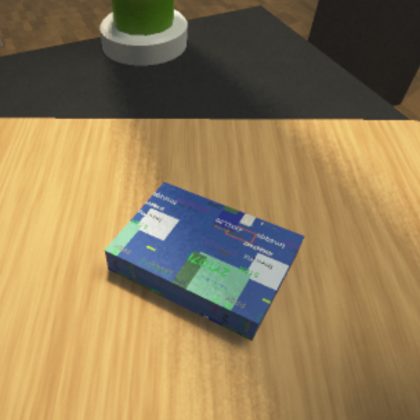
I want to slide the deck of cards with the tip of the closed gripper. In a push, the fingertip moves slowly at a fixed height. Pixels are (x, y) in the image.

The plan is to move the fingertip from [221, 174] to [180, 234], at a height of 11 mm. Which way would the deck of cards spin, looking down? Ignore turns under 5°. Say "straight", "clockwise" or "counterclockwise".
counterclockwise
